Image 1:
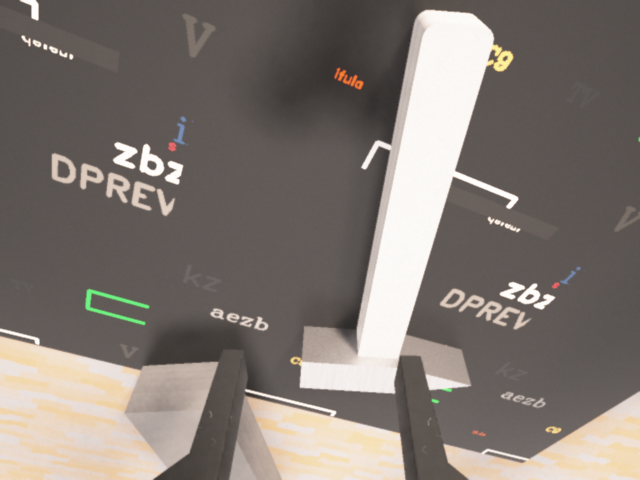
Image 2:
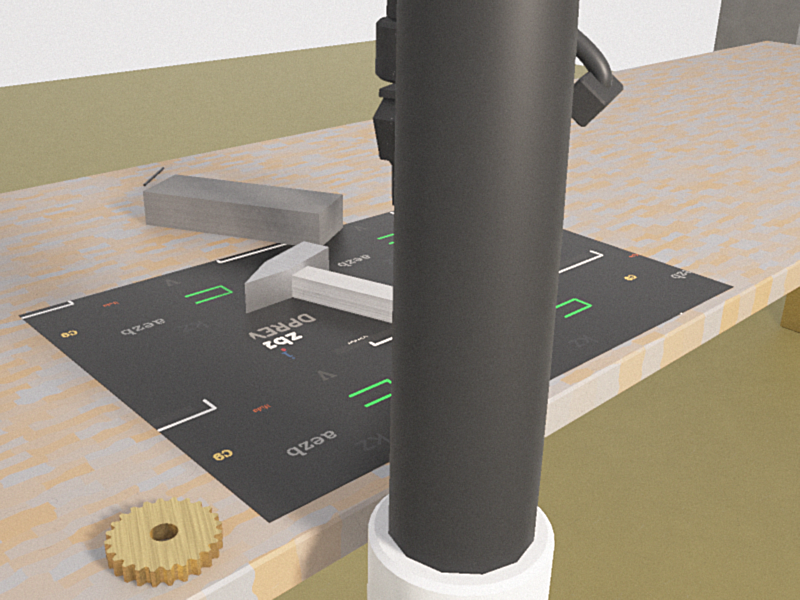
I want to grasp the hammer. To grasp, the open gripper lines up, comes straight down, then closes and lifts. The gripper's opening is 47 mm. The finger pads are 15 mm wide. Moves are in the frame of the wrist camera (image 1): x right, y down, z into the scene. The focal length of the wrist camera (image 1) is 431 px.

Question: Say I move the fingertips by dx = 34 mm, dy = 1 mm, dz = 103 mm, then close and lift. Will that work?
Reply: Yes.

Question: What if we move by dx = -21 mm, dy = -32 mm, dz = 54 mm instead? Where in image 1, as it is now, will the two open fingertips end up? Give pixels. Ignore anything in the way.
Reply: (219, 255) and (326, 258)

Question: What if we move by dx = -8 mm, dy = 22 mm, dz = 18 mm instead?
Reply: (231, 411) and (364, 415)
